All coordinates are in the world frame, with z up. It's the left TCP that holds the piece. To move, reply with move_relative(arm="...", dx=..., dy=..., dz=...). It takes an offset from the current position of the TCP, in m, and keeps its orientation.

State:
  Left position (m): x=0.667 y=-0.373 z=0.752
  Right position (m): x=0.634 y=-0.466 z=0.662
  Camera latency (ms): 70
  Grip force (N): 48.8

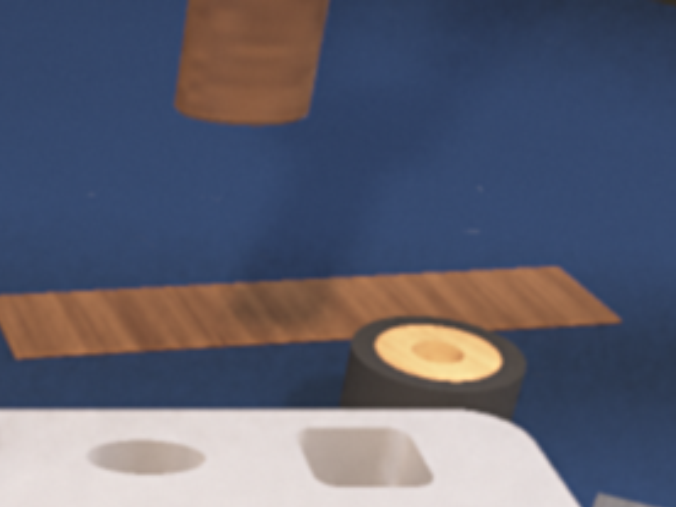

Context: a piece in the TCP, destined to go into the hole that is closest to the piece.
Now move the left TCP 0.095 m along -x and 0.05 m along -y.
move_relative(arm="left", dx=-0.095, dy=-0.050, dz=0.000)
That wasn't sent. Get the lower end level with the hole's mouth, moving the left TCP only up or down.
move_relative(arm="left", dx=0.000, dy=0.000, dz=-0.051)
